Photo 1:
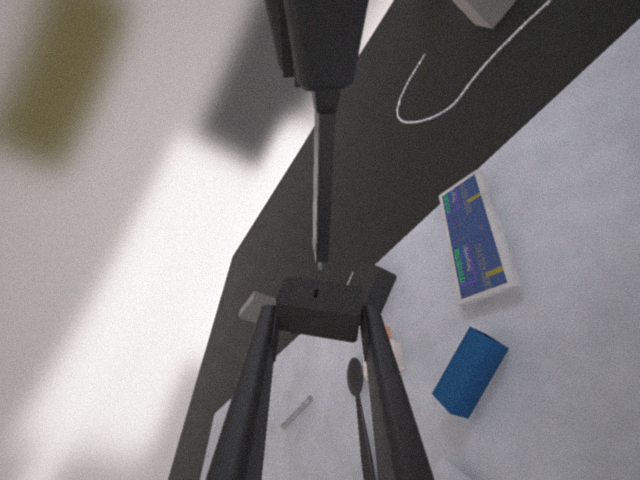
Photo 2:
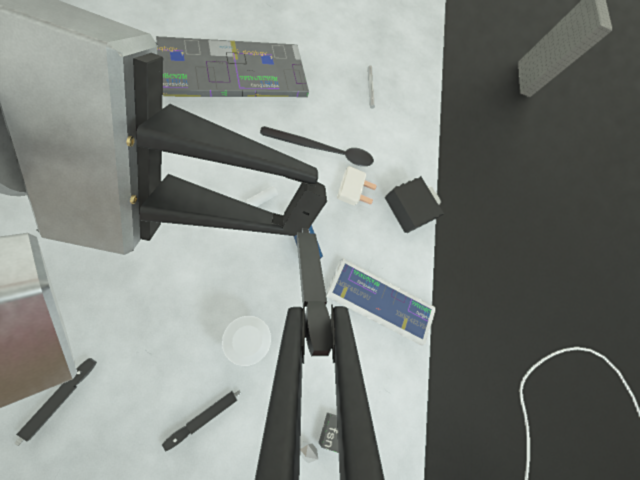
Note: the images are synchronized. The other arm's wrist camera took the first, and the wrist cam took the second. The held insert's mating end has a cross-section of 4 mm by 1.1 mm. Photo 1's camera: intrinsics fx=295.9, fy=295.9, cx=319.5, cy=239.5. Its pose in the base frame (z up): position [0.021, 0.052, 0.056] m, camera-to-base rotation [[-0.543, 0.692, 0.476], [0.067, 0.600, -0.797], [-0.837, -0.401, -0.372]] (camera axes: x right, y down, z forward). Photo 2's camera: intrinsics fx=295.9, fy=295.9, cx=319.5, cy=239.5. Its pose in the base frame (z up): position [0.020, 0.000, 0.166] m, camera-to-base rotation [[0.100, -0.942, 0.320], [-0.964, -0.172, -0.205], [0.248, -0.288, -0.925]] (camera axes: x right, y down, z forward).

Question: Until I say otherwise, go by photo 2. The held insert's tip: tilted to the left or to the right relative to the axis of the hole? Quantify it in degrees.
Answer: Left, 4°
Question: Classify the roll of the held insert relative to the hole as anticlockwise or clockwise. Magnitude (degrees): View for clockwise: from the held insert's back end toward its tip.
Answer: Unclear from this view: probably between 8° anticlockwise and 37° anticlockwise. A closer look or another angle would help.
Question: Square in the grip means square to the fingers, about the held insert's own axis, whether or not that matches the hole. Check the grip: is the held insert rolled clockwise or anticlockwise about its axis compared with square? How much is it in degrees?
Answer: Hard to tell from this view: probably between 25° clockwise and 4° anticlockwise. A closer look or another angle would help.
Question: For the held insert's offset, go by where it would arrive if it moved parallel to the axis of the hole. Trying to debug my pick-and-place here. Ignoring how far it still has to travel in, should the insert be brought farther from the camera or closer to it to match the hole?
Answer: Closer
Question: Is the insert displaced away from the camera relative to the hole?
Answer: Yes
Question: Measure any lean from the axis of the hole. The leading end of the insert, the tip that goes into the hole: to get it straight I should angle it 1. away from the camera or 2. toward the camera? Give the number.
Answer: 1
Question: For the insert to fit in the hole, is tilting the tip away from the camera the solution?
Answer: Yes
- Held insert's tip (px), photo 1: (319, 266)
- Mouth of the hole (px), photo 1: (316, 293)
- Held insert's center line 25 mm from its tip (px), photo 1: (321, 201)
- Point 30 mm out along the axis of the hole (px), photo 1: (315, 228)
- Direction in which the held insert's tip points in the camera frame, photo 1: [-0.02, 0.84, 0.54]
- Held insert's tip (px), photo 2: (305, 229)
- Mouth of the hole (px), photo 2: (306, 213)
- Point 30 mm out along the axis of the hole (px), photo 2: (306, 246)
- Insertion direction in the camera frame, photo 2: [-0.05, -0.64, 0.77]
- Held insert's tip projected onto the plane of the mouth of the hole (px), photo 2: (305, 215)
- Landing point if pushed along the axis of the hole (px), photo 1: (319, 293)
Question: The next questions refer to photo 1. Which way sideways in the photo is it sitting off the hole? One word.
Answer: right
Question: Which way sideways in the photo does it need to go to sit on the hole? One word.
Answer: left
